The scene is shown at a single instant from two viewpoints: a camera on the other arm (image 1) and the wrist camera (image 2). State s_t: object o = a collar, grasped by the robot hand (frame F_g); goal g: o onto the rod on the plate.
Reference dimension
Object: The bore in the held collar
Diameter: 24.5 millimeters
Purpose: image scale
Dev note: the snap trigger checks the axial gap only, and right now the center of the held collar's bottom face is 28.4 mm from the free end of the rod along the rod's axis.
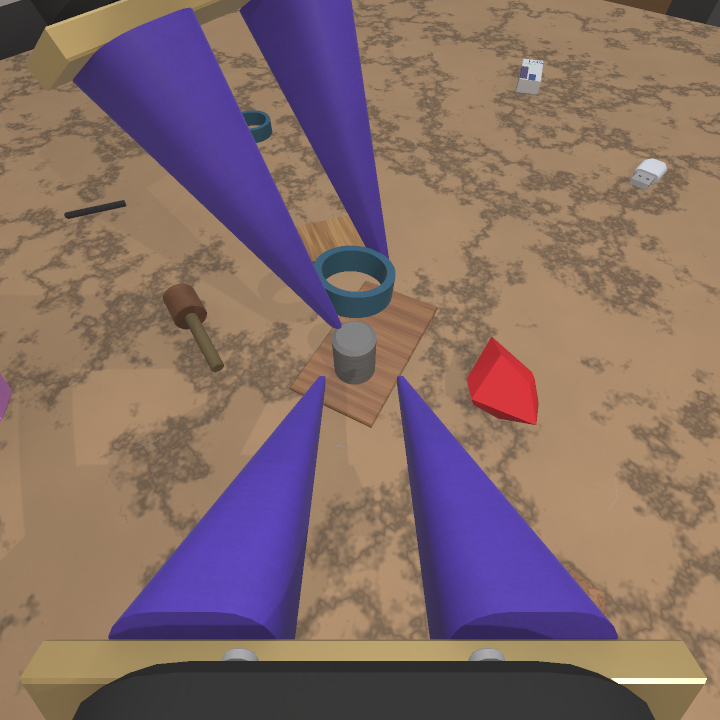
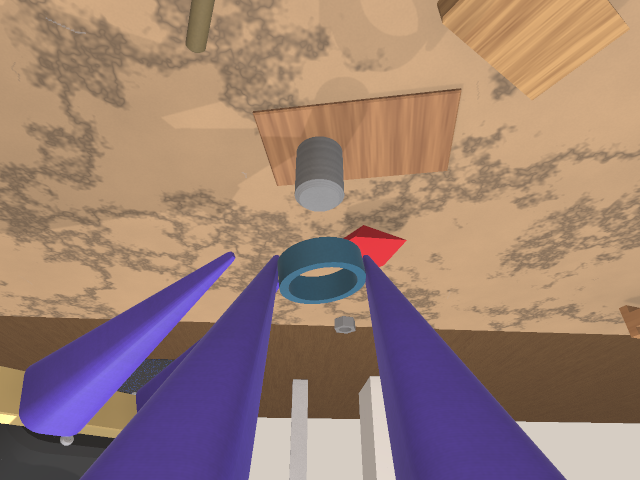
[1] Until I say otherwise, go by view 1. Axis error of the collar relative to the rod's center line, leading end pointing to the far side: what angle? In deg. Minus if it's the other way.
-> -6
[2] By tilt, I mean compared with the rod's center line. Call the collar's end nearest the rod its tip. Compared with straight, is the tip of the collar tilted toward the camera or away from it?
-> The tip is tilted 6° toward the camera.
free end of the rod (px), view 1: [353, 335]
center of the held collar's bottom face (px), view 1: [352, 291]
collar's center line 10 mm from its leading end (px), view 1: [354, 270]
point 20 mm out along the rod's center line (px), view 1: [353, 305]
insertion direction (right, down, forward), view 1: [0.00, 0.56, 0.83]
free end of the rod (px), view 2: [319, 199]
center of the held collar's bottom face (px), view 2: [319, 260]
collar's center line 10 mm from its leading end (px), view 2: [323, 284]
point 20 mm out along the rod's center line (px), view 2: [319, 240]
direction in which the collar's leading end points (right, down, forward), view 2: [-0.13, -0.83, 0.55]
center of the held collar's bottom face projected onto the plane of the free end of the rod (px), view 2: [319, 199]
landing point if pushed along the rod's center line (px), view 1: [353, 335]
